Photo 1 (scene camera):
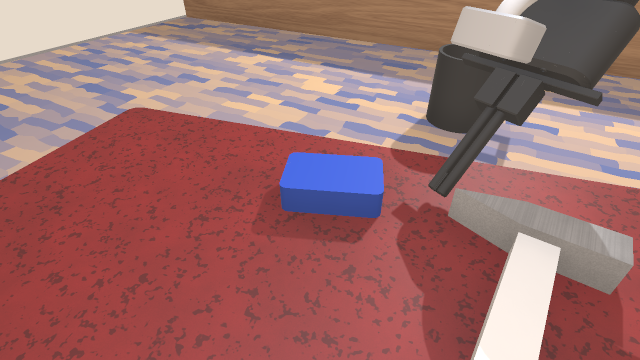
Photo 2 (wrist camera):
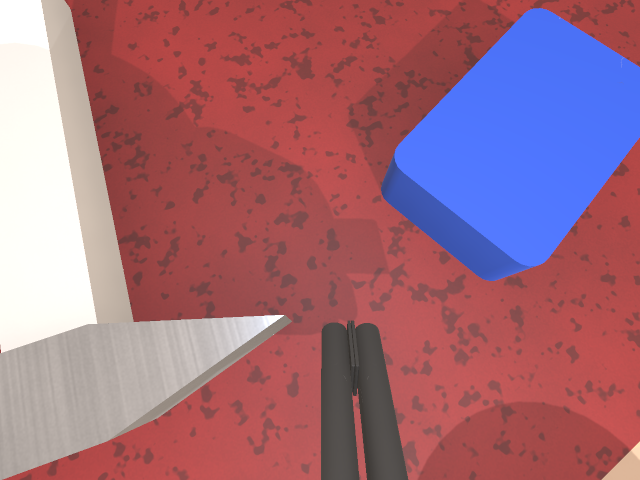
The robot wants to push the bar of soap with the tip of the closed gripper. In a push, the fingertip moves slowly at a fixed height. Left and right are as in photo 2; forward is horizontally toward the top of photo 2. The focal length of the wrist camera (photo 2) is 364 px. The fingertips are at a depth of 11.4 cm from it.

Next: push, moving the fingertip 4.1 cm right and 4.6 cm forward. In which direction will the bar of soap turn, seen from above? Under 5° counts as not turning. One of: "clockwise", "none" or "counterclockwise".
none
